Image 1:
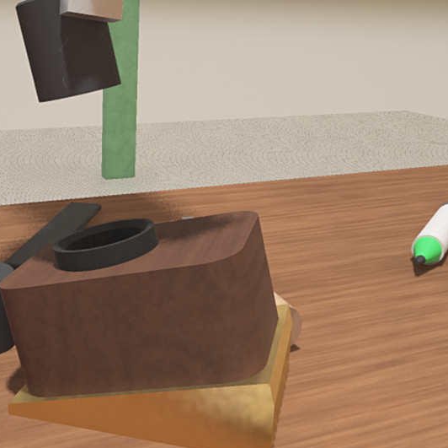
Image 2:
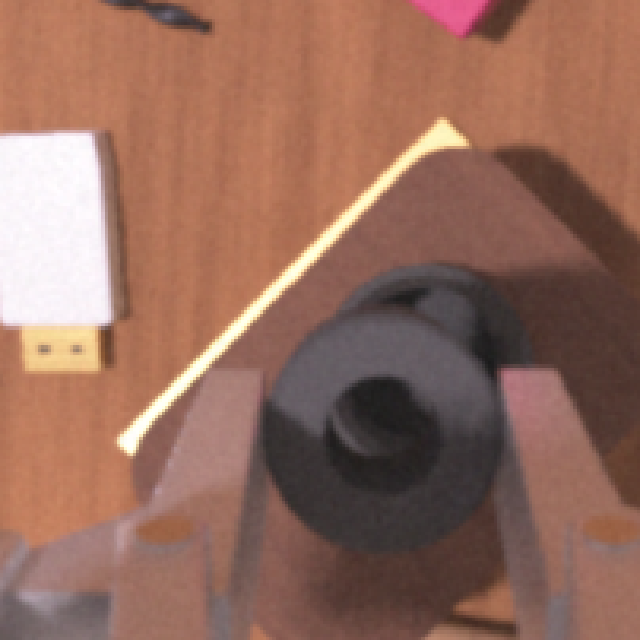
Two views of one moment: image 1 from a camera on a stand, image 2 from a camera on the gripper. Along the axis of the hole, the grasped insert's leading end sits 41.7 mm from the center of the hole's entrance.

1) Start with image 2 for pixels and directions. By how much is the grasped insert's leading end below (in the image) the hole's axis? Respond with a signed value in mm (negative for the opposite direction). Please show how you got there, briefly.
Leading end at (380, 406), hole at (426, 373)
Gap along the axis ≈ 41.7 mm
Pushed straight in, it lands at (375, 376)
Its miss has a component of 2.8 px down in the image
Scale that way ≈ 7.12 px/mm
Offset = 2.8 / 7.12 = 0.4 mm
Answer: 0.4

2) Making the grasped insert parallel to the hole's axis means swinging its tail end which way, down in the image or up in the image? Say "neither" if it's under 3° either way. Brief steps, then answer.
Leading end at (380, 406)
20 mm back along its center line: (382, 427)
If it were straight, that would be at (383, 426)
The difference has a component of 1.0 px down in the image
At about 10.04 px/mm, that's 1.0 / 10.04 = 0.1 mm
Its tail end leans asin(0.1 / 20) = 0° that way
Answer: neither

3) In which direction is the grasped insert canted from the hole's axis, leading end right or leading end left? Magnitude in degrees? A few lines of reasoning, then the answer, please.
Leading end at (380, 406)
20 mm back along its center line: (382, 427)
If it were straight, that would be at (383, 426)
The difference has a component of 1.3 px left
At about 10.0 px/mm, that's 1.3 / 10.0 = 0.1 mm
Its tail end leans asin(0.1 / 20) = 0° that way
Answer: 0°
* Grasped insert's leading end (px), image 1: (80, 92)
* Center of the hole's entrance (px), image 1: (103, 234)
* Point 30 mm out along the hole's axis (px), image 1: (78, 135)
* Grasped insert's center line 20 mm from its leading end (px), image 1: (62, 19)
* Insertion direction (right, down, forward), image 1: [0.22, 0.95, 0.21]
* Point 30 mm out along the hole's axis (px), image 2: (438, 393)
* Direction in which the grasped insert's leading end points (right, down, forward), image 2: [0.00, 0.02, 1.00]
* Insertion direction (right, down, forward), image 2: [-0.01, 0.03, 1.00]
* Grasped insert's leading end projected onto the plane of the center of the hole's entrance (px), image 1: (115, 236)
